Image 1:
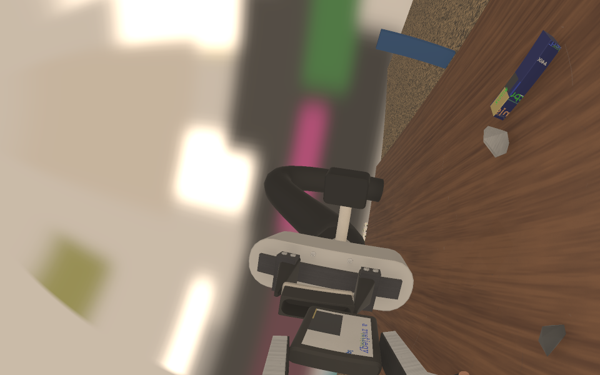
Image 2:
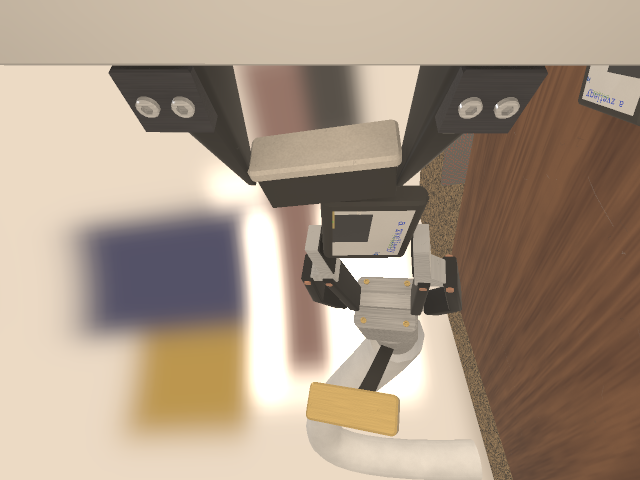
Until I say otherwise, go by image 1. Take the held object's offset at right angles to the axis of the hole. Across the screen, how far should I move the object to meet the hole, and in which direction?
16.4 mm to the left
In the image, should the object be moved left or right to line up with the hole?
Left
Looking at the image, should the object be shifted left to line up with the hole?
Yes
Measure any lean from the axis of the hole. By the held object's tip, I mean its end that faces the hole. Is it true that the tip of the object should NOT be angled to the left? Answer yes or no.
no
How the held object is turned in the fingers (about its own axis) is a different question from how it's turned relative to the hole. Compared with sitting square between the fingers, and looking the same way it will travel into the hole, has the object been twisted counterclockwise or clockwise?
clockwise
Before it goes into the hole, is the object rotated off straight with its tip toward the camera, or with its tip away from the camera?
It's rotated with its tip away from the camera.
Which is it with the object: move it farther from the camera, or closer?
Move it closer to the camera, 3.2 mm.
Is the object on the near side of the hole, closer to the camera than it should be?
No
